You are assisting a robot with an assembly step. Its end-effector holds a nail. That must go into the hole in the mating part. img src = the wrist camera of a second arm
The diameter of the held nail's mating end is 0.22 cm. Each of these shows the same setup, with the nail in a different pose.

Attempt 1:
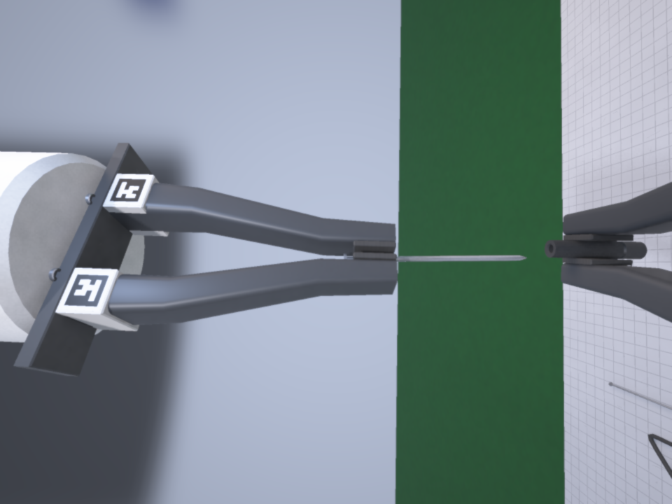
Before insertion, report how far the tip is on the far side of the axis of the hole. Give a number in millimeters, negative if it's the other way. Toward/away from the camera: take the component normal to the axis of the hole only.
0.6

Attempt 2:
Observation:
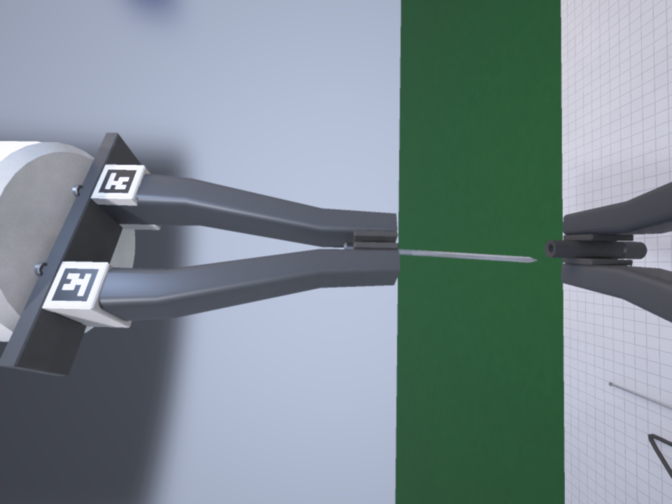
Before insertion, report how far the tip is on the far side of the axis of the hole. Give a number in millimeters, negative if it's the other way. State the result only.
-7.1

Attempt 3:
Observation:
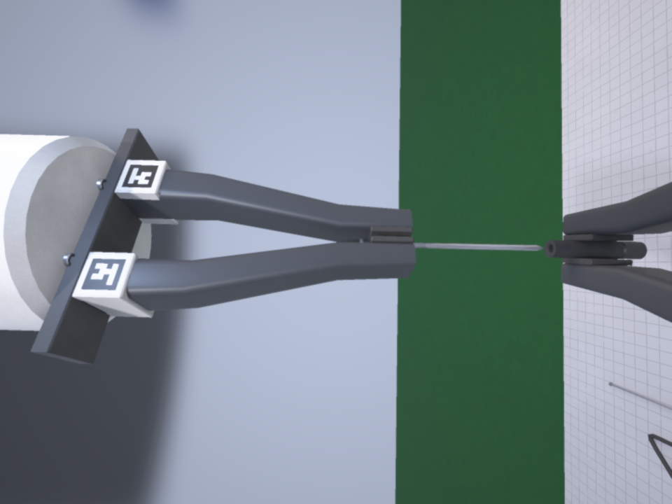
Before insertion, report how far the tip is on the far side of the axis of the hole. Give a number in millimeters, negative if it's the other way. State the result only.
-0.3
